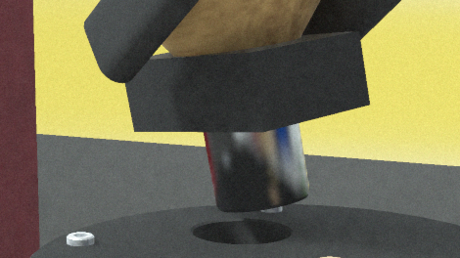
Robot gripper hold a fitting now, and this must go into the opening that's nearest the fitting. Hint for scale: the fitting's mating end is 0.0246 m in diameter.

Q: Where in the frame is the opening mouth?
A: (241, 230)

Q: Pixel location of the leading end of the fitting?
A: (263, 201)

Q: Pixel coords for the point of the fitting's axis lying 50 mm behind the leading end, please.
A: (231, 8)

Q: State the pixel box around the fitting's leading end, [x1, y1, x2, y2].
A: [219, 191, 308, 212]

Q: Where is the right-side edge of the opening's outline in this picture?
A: (290, 231)

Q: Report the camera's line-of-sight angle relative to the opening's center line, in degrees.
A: 75°

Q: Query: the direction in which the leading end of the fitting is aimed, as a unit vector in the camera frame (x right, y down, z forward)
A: [0.14, 0.96, 0.23]

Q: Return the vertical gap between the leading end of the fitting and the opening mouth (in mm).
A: 7 mm

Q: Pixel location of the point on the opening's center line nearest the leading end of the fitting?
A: (242, 205)

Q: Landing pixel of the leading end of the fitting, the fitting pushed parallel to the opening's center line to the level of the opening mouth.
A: (263, 226)

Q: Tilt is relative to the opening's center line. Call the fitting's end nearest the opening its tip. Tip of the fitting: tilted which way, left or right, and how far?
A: 11° to the right

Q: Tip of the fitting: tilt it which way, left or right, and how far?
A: 11° to the left

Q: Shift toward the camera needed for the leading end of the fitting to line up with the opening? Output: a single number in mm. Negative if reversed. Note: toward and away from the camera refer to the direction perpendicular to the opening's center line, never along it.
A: 5

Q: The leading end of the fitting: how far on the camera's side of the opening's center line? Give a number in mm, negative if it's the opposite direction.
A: -5

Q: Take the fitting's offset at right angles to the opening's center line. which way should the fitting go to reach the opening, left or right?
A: left

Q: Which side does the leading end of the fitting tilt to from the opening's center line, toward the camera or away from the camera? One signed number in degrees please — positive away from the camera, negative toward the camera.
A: -3

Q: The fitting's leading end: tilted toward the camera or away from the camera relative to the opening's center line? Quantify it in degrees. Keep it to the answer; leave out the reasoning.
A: toward, 3°
